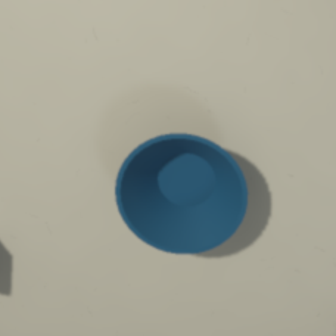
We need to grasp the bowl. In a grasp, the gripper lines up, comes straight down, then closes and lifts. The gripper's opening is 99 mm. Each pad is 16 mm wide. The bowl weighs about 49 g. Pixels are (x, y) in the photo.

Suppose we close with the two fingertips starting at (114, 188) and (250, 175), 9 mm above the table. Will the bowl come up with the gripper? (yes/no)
yes
